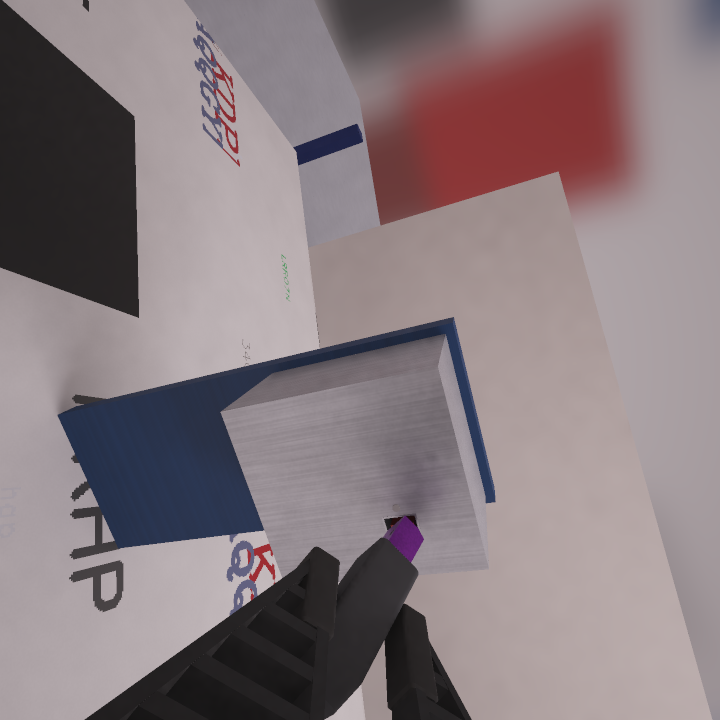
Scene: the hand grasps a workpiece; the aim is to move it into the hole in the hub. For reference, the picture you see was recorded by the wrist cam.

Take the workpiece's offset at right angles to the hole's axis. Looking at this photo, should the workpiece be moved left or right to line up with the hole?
It should be moved left.

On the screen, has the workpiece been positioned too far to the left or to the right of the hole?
It has been positioned too far to the right.

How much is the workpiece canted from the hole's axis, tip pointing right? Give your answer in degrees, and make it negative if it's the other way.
14

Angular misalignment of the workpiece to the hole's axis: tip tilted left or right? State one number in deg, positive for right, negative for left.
14

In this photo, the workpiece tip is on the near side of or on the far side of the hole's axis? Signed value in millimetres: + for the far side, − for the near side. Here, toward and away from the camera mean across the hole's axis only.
-3

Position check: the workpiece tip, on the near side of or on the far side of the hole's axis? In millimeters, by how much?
3 mm to the near side

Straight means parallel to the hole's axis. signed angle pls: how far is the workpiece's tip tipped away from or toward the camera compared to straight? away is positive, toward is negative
-5°

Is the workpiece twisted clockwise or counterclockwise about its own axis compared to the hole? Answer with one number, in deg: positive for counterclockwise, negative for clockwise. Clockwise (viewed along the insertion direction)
37

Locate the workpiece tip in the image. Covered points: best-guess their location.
[407, 533]

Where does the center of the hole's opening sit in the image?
[402, 529]

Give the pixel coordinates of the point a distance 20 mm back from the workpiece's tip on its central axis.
[371, 590]

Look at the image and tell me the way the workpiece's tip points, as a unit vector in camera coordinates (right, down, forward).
[0.45, -0.30, 0.84]

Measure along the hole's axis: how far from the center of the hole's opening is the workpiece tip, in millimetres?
5 mm

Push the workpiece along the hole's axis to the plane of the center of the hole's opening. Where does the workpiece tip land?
[409, 520]
